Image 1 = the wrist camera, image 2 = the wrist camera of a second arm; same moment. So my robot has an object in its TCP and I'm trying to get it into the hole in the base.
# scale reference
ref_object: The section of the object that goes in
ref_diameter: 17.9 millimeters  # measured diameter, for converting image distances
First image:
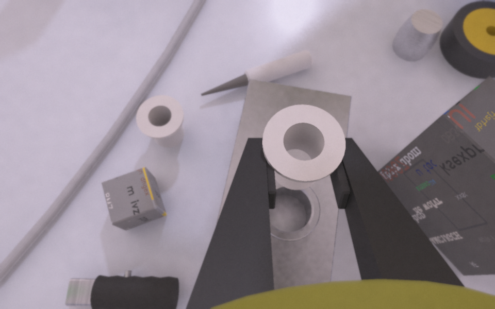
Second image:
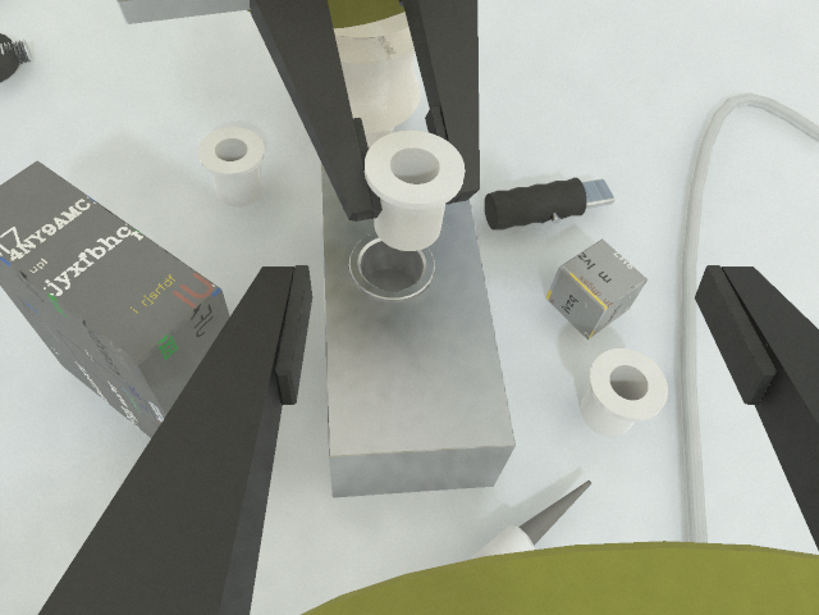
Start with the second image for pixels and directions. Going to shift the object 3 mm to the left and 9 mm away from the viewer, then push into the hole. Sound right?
Yes. It's already straight, so go ahead.
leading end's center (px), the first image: (295, 165)
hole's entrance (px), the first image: (288, 208)
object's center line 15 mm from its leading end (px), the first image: (300, 149)
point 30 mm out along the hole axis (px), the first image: (297, 190)
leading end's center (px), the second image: (407, 224)
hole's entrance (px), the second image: (392, 263)
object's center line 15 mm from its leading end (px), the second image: (412, 185)
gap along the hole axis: 30 mm
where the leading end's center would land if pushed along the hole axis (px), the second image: (401, 286)
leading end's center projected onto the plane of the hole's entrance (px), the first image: (287, 186)
